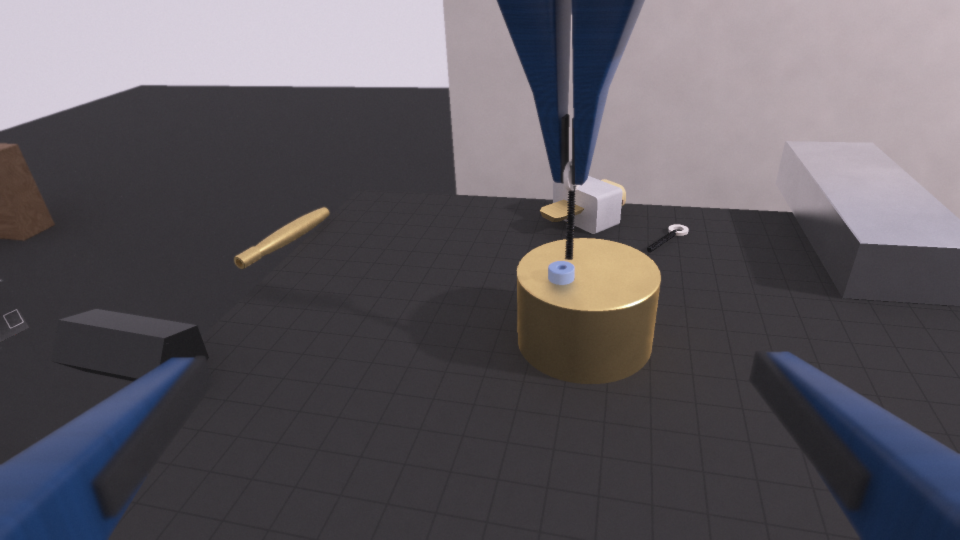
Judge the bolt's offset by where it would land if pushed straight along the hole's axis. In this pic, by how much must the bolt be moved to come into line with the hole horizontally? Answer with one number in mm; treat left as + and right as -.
+3 mm
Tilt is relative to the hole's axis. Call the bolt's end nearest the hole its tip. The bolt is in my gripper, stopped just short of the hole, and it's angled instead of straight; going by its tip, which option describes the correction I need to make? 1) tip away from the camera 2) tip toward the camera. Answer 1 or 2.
1
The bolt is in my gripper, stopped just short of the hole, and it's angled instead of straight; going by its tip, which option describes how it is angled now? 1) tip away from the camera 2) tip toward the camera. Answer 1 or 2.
2
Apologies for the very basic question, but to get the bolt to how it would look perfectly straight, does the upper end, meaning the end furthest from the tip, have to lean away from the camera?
No
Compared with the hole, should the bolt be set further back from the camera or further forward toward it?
Further back
